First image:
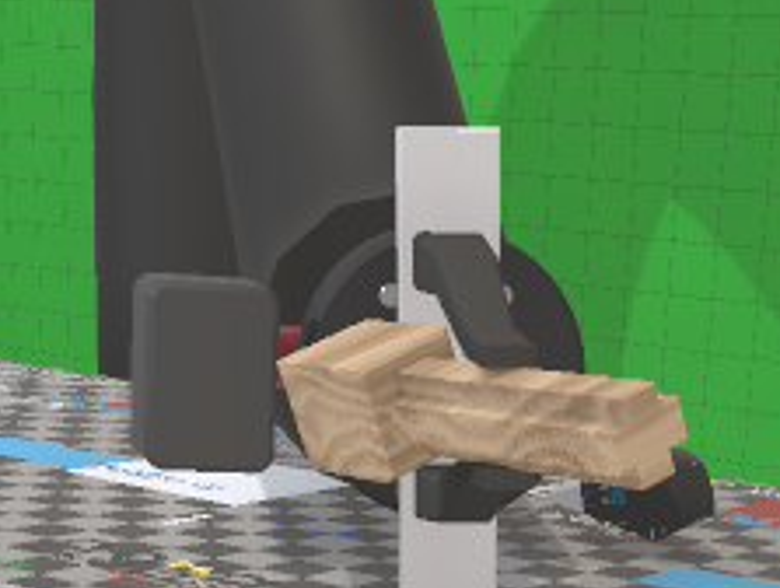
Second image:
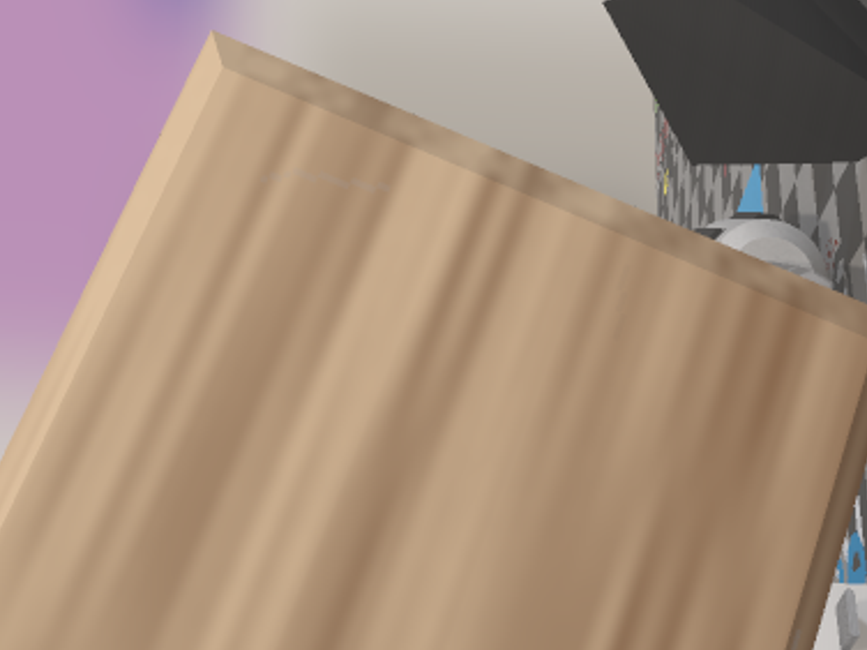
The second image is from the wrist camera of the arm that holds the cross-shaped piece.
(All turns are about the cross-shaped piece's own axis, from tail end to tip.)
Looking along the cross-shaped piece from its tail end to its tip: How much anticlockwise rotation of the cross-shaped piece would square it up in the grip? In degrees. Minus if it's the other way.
19.6
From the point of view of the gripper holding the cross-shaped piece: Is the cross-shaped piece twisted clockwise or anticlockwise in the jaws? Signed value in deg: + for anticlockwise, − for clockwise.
-19.6
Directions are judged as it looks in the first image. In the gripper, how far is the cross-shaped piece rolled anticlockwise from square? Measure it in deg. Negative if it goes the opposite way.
19.6
